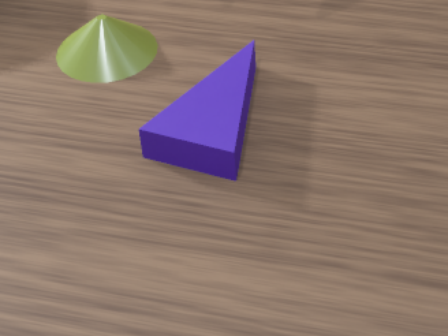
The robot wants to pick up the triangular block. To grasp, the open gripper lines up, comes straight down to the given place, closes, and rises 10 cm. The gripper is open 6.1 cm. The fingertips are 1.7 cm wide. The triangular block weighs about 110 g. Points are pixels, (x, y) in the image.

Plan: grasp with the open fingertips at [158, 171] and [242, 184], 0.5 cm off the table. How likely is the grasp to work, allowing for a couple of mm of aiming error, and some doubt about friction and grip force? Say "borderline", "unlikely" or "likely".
unlikely
